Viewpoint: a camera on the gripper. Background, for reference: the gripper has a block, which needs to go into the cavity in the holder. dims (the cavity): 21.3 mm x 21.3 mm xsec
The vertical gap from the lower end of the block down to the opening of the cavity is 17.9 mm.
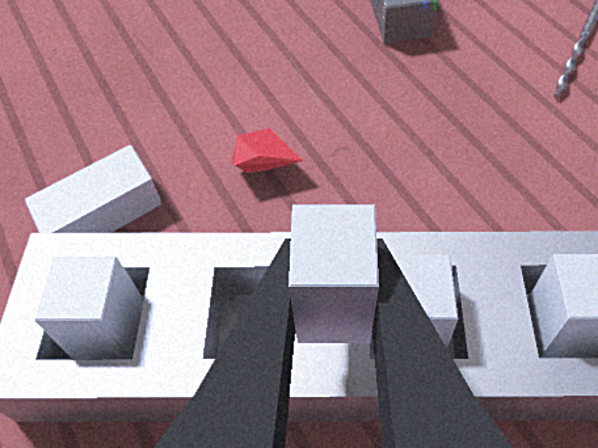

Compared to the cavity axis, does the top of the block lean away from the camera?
no
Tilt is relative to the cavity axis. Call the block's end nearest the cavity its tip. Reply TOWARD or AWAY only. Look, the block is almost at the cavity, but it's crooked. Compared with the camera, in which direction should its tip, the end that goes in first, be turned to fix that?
TOWARD
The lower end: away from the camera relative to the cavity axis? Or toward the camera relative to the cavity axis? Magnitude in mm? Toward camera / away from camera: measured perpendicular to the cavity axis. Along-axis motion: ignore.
toward, 9.6 mm
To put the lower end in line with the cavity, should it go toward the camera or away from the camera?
away
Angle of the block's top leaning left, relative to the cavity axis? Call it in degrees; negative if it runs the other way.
0
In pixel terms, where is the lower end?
(333, 306)
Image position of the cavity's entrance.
(255, 310)
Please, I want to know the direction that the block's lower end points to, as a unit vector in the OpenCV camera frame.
[0.00, 0.61, 0.79]
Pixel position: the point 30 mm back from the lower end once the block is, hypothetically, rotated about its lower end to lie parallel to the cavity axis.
(331, 237)
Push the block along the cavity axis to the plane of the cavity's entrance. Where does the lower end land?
(334, 337)
